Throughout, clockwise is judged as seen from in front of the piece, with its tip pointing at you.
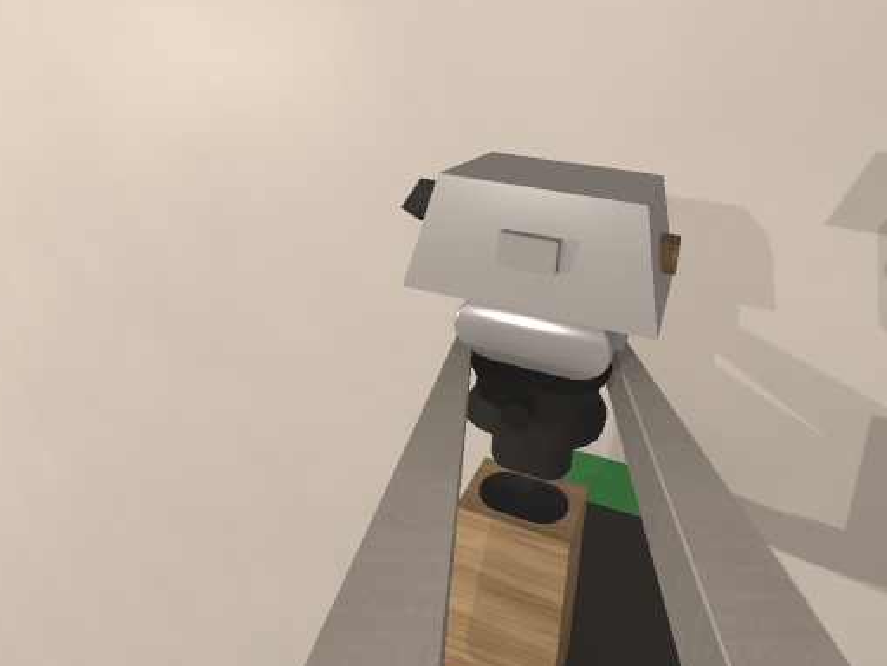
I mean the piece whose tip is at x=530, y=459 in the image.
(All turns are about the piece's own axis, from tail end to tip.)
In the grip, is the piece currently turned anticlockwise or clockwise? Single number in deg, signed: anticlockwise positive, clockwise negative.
19.9
